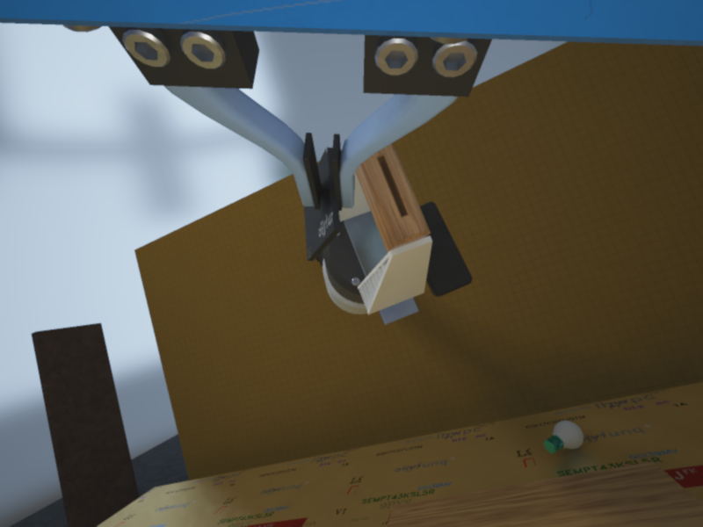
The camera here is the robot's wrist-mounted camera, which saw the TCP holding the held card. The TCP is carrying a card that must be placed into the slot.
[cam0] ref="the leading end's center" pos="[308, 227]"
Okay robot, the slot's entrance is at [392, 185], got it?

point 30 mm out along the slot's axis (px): [411, 147]

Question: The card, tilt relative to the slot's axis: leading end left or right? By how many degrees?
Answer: 14 deg left
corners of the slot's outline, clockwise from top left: [377, 157], [384, 154], [408, 214], [401, 216]

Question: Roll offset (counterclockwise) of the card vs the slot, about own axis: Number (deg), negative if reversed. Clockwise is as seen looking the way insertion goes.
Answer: -17
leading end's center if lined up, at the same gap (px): [394, 181]

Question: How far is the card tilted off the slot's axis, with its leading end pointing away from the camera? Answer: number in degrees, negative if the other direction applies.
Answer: -9

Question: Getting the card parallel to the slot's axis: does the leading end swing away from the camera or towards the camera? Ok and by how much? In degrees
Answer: 9 deg away
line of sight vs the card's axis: 23 deg

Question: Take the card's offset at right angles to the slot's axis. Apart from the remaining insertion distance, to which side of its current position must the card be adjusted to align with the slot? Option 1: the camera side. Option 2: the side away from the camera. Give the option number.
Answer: 2

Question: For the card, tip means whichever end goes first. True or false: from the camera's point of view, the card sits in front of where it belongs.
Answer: True
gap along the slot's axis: 4.0 mm
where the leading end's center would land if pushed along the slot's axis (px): [308, 230]

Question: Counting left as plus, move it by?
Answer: -27.0 mm
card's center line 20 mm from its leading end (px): [322, 205]

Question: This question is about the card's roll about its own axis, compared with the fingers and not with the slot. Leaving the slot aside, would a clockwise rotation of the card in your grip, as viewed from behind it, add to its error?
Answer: No

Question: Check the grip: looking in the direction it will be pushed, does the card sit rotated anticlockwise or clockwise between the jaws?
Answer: It sits rotated anticlockwise between the jaws.
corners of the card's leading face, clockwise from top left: [303, 195], [308, 196], [313, 260], [307, 261]
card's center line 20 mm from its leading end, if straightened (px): [303, 211]
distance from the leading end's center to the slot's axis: 35.7 mm
